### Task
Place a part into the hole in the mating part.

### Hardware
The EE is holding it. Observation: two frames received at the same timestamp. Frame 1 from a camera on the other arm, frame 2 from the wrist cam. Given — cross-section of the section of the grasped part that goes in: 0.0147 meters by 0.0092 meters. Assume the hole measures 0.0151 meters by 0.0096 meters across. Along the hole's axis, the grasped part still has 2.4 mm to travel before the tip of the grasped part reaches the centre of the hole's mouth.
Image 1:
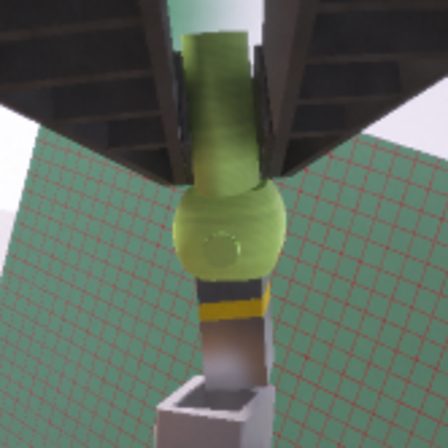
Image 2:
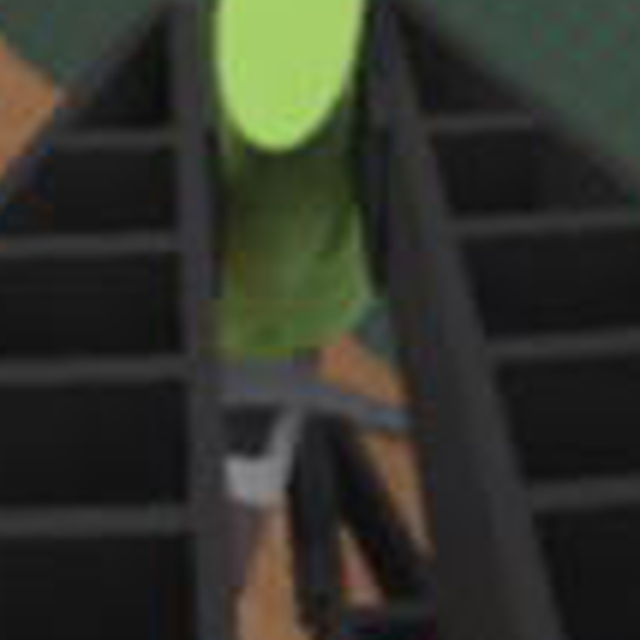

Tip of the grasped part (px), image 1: [241, 375]
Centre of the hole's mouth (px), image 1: [218, 396]
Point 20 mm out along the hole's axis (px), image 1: [225, 268]
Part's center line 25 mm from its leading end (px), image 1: [230, 219]
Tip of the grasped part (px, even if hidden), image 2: [270, 340]
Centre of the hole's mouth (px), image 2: [228, 391]
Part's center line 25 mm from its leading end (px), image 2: [278, 206]
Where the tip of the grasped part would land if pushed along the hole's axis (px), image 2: [266, 353]
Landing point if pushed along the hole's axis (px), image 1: [240, 390]
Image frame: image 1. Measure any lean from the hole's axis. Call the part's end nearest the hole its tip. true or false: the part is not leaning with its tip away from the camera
false
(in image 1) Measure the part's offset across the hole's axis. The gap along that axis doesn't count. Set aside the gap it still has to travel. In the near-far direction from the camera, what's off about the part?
It's too far from the camera.
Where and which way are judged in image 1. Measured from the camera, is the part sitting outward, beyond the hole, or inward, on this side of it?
Outward
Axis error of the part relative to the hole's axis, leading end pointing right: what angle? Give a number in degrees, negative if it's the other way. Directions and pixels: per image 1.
7
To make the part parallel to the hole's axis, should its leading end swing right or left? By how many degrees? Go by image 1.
Left, 7°
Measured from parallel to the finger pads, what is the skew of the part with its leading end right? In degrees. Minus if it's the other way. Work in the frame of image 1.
0
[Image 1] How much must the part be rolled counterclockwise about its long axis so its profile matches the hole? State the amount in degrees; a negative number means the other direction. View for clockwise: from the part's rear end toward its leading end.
-8
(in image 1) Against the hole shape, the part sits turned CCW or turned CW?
CCW
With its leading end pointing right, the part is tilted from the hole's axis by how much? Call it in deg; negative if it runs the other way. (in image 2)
5
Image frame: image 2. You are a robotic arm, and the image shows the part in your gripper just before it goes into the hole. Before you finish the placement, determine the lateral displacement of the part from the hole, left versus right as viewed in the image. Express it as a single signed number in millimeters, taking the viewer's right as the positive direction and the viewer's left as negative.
+2.3 mm
